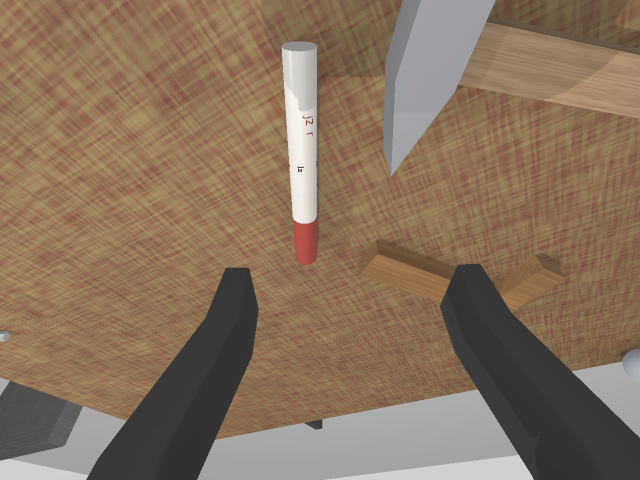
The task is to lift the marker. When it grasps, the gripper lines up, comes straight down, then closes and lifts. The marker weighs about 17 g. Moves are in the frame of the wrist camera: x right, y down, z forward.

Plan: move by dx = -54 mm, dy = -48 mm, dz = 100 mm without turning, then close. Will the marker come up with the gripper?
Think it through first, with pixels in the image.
Open fingertips: [198, 186] and [295, 185]
Their height above the table: 9 mm
Way in: a finger hits the marker at [302, 176].
Answer: No

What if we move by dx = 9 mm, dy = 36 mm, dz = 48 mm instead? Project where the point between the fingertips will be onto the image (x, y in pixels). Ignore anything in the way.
[361, 352]

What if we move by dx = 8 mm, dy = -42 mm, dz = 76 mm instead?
[352, 189]
